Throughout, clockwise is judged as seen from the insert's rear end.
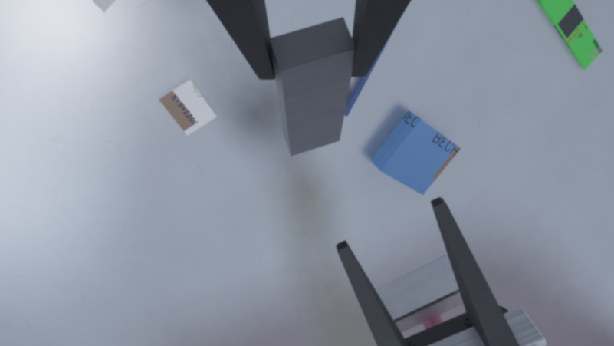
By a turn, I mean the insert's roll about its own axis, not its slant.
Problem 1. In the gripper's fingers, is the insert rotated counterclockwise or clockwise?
Counterclockwise
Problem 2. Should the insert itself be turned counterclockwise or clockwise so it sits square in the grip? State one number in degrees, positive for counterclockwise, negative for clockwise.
-17
